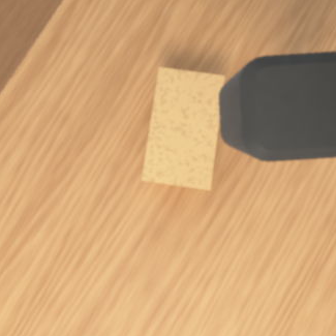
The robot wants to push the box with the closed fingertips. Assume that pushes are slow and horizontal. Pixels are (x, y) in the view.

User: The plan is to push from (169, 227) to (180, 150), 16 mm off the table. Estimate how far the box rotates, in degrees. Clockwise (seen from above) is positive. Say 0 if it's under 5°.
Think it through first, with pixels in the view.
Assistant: In the view, it goes mostly up.
The center of mass is at (184, 129).
The push's line passes through the center of mass.
Pushing up, through the center of mass, slides it with almost no turn.
Answer: 0
